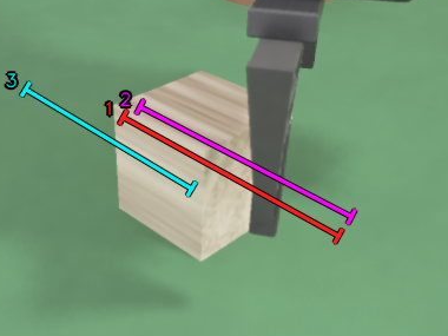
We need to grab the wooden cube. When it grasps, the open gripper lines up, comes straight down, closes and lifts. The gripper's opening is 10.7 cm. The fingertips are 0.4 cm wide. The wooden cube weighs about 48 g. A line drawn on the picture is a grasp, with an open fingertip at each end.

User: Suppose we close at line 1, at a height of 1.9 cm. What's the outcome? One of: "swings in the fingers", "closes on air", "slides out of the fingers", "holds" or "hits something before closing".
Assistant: holds
